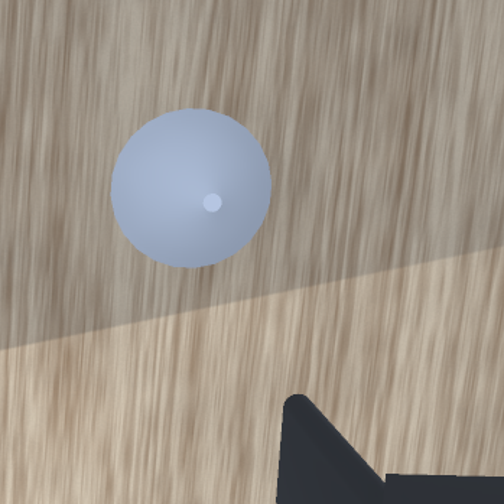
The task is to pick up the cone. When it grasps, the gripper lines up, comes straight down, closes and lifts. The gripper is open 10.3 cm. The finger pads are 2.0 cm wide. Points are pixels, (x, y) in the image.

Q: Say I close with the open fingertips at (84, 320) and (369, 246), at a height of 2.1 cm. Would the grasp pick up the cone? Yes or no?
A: No
